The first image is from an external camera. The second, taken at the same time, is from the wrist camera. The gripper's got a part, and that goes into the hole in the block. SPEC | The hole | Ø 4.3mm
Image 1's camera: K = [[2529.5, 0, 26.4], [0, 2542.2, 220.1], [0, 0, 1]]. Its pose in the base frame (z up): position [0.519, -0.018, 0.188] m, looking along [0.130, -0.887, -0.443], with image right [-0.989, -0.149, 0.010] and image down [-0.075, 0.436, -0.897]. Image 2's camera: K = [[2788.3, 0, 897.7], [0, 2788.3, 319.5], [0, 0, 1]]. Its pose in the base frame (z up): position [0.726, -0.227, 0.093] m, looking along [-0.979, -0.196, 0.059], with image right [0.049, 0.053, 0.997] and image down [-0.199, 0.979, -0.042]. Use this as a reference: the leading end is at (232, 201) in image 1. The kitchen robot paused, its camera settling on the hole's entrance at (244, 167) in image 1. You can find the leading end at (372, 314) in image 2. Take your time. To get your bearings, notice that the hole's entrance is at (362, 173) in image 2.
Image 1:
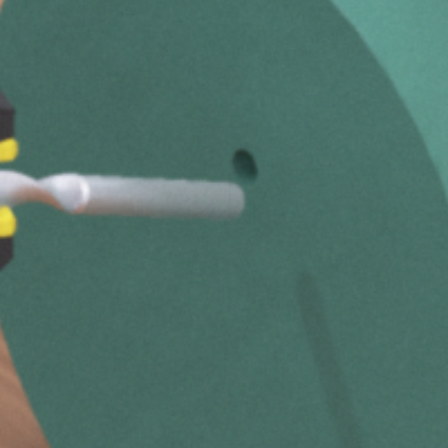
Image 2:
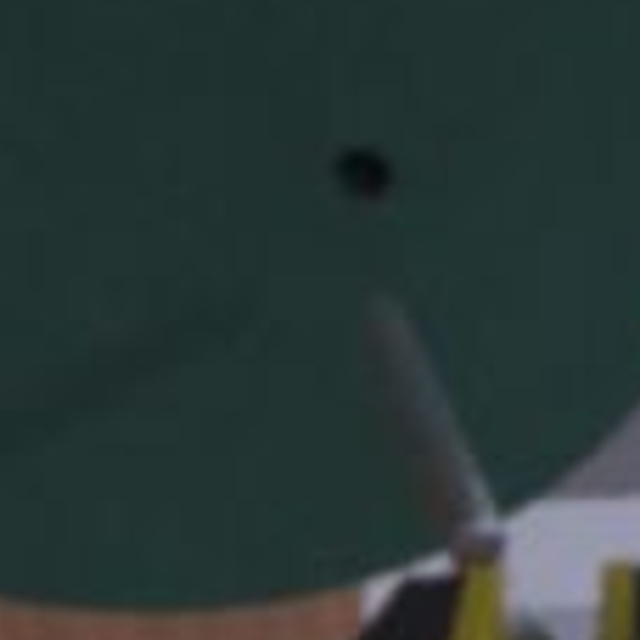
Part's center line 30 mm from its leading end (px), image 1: (42, 192)
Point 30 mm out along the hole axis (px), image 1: (33, 236)
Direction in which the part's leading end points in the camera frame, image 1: [0.70, 0.02, 0.72]
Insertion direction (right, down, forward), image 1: [0.80, -0.26, 0.54]
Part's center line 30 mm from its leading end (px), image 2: (498, 591)
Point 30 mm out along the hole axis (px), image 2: (320, 420)
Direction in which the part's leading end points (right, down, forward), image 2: [-0.40, -0.58, 0.71]
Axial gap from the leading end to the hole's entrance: 7.8 mm
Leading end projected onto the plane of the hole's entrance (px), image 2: (381, 254)
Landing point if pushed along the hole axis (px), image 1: (285, 183)
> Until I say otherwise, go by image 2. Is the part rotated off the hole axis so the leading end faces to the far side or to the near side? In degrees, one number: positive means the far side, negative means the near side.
-0.3
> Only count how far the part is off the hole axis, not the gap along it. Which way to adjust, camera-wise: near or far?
Near.
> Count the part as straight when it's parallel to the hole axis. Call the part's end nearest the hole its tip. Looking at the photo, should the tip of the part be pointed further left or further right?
It should be pointed further right.
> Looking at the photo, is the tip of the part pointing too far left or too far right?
It's pointing too far left.
